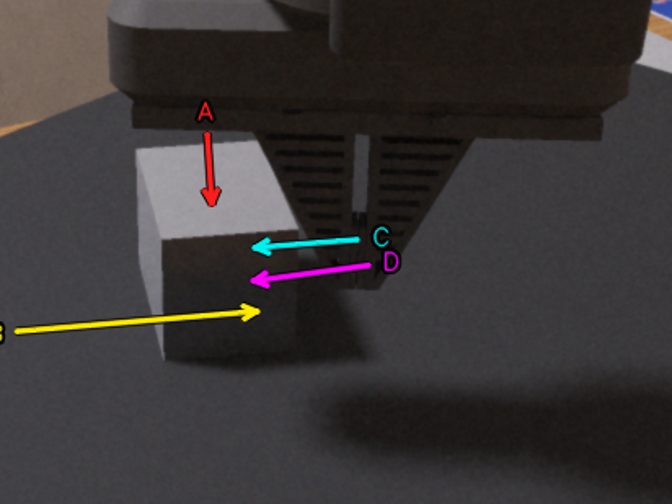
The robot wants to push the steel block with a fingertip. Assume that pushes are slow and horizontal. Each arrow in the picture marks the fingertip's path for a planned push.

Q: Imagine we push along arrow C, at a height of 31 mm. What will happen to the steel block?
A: It slides, and turns clockwise by about 25° (seen from above).
